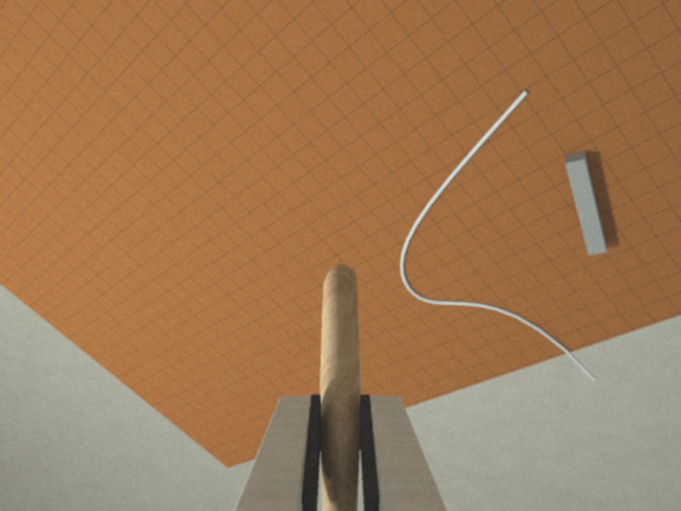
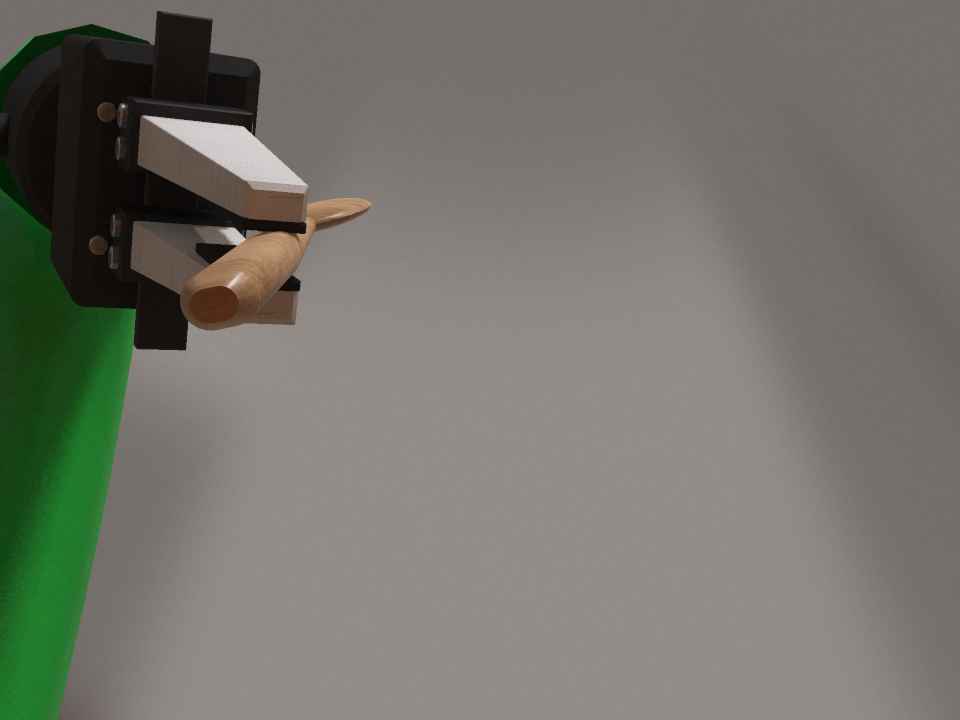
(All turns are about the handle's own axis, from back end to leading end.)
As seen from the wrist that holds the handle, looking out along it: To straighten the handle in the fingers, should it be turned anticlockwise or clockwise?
Anticlockwise
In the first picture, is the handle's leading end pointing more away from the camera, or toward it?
Away
